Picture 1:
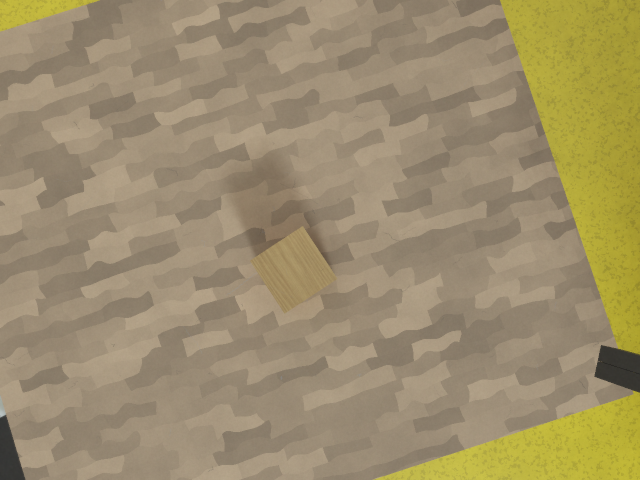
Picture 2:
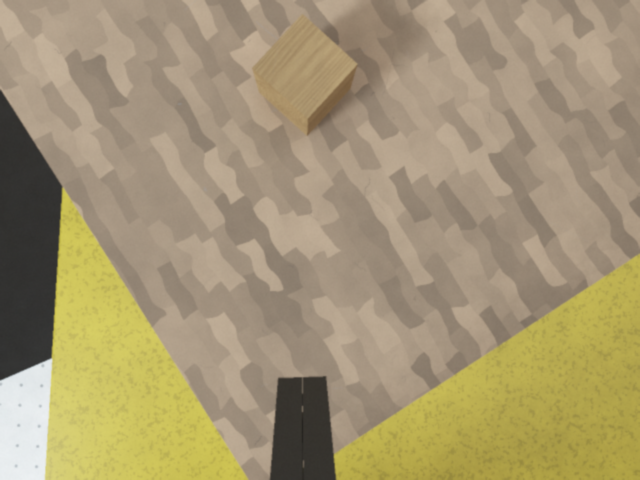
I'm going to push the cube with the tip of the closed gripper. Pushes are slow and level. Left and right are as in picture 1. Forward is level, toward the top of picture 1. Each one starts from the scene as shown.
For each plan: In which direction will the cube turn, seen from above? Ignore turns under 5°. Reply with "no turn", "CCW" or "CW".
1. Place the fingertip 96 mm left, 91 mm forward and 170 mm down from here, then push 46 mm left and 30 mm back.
CCW
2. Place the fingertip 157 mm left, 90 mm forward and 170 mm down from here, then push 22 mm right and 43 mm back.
CW
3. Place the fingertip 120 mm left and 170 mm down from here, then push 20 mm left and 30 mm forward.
no turn
